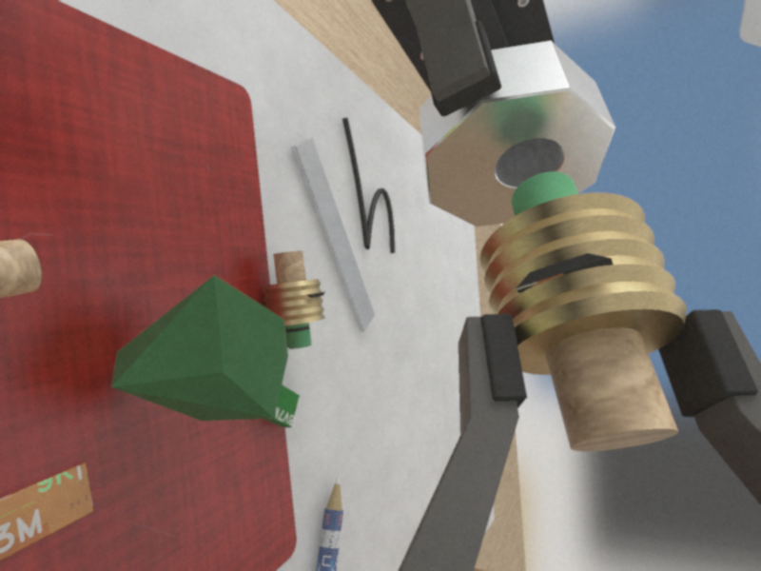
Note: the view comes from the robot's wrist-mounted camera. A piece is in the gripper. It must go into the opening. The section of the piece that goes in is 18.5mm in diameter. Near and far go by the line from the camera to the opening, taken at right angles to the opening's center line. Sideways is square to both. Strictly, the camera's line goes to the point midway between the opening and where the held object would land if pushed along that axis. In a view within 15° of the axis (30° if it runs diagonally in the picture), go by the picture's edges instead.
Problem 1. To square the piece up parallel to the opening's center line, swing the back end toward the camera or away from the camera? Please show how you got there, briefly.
Tip at [541, 192]
50 mm back along its center line: [592, 348]
If it were straight, that would be at [587, 347]
The difference has a component of 2.2 px away from the camera
At about 1.44 px/mm, that's 2.2 / 1.44 = 1.5 mm
Its back end leans asin(1.5 / 50) = 2° that way, so its tip points toward the camera
Final answer: toward

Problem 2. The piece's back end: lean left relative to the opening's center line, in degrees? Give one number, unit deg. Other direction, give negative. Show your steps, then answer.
Tip at [541, 192]
50 mm back along its center line: [592, 348]
If it were straight, that would be at [587, 347]
The difference has a component of 4.9 px right
At about 4.41 px/mm, that's 4.9 / 4.41 = 1.1 mm
Its back end leans asin(1.1 / 50) = 1° that way, so its tip points left
Final answer: -1

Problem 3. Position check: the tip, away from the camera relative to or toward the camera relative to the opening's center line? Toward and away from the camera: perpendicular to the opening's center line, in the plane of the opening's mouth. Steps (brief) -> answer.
Tip at [541, 192], opening at [529, 164]
Gap along the axis ≈ 14.2 mm
Pushed straight in, it lands at [531, 158]
Its miss has a component of 5.0 px toward the camera
Scale that way ≈ 2.16 px/mm
Offset = 5.0 / 2.16 = 2.3 mm
Final answer: toward
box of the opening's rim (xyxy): [495, 139, 563, 187]
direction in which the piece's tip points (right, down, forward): [-0.08, -0.87, 0.50]
